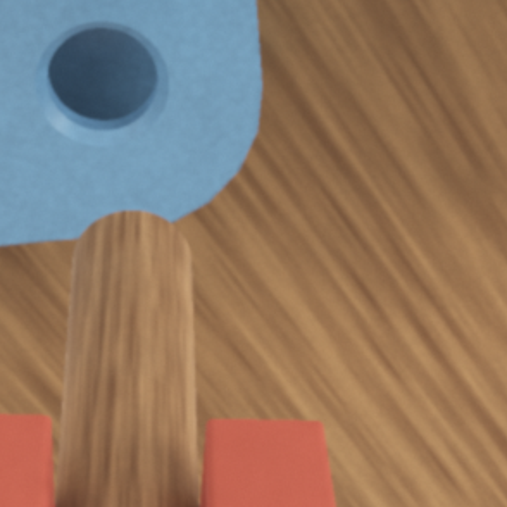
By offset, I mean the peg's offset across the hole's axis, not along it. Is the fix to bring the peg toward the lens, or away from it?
Toward the lens, 4.8 mm.

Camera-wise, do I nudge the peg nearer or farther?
nearer

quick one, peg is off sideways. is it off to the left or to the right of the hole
to the right

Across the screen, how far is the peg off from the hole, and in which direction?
3.1 mm to the right
